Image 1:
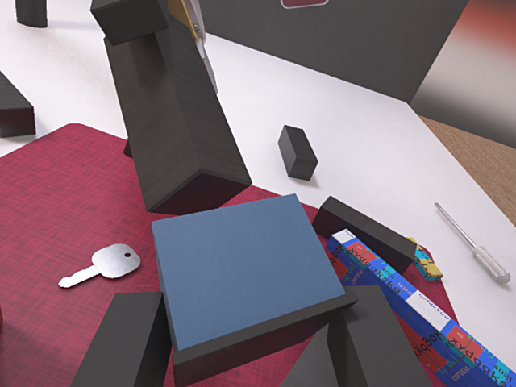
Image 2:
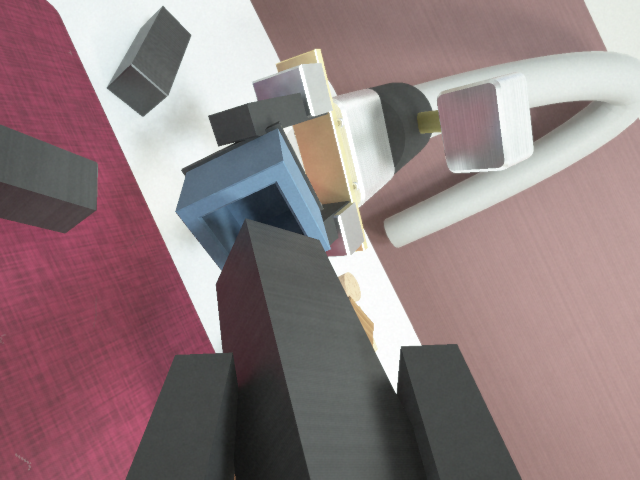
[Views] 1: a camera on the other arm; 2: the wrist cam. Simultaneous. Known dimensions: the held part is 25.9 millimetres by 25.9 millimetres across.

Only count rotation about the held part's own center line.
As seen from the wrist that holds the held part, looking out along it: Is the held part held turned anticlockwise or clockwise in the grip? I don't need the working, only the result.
clockwise
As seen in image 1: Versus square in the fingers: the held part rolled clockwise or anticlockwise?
anticlockwise
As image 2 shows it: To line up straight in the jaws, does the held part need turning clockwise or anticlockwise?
anticlockwise
